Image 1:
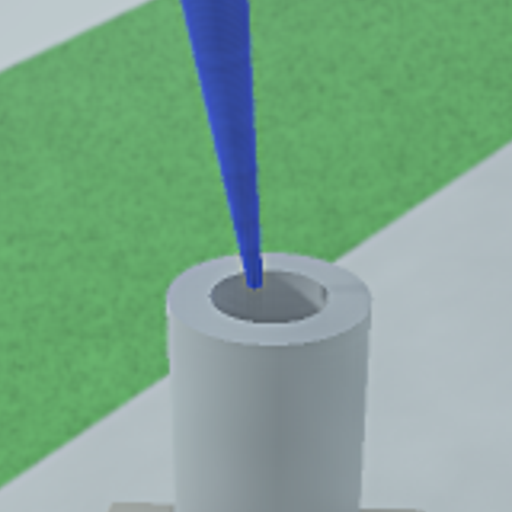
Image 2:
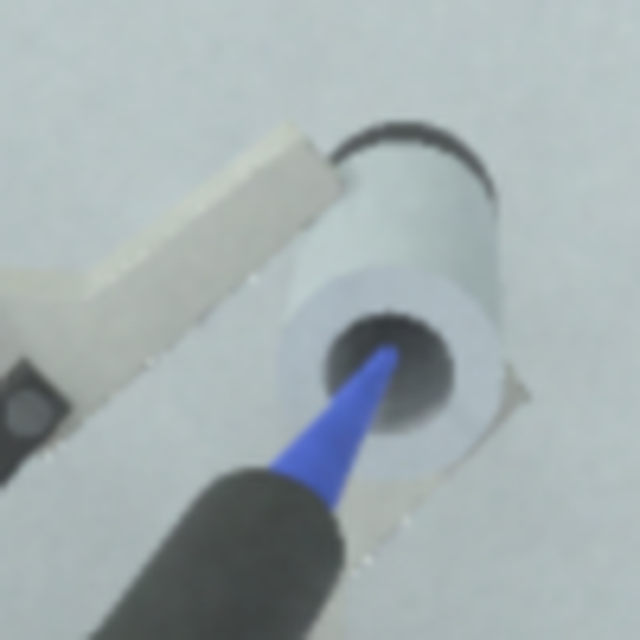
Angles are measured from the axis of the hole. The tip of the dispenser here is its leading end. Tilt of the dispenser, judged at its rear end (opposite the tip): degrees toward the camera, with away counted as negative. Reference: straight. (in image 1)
8°
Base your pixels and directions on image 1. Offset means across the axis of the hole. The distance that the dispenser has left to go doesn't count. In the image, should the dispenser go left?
No
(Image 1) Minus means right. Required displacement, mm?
-1 mm
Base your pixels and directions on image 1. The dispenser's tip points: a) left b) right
b
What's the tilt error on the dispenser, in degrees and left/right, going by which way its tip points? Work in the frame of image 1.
7° right
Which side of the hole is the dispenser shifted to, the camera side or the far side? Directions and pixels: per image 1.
The far side, 1 mm.
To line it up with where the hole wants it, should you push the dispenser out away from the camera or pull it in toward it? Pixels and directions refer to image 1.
Pull in
